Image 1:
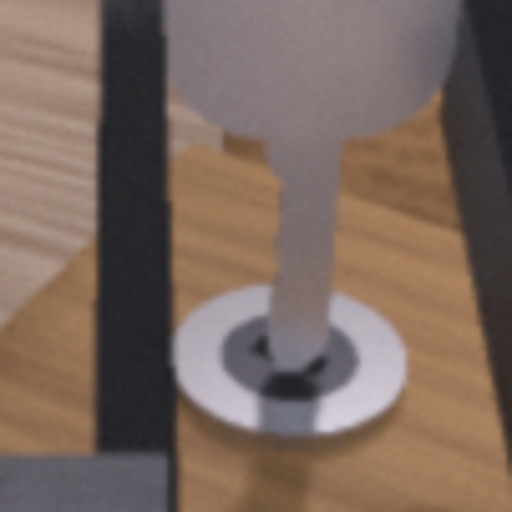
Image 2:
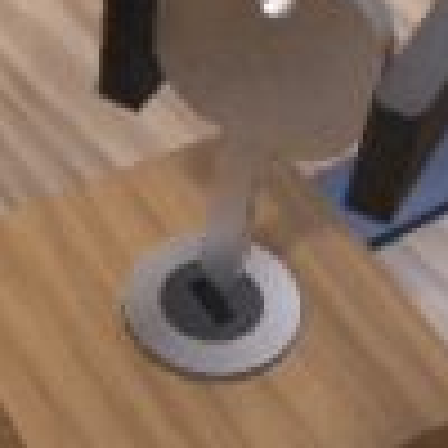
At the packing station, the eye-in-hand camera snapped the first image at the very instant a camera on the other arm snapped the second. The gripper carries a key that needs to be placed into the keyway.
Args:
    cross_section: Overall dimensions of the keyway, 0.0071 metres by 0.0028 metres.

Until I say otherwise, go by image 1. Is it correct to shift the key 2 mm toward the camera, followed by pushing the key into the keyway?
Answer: Not yet. That move goes the wrong way. Twist the key 31 degrees clockwise, as seen from its back end. Move the key 2 mm away from the camera. Then push it straight in.
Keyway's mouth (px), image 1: [289, 356]
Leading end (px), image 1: [288, 363]
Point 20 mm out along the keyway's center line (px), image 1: [300, 175]
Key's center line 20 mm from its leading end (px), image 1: [299, 180]
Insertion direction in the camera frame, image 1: [-0.02, 0.87, 0.49]
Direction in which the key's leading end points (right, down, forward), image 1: [-0.02, 0.87, 0.49]
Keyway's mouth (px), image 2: [211, 300]
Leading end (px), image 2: [224, 282]
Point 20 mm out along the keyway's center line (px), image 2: [232, 186]
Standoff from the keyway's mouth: 1 mm
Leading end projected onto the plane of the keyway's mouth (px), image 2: [223, 288]
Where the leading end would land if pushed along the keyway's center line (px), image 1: [287, 373]
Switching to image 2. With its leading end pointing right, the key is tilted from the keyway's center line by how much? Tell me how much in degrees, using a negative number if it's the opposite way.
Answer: 0
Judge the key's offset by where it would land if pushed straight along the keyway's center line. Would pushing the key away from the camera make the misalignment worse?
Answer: Yes
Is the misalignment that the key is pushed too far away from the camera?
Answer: Yes
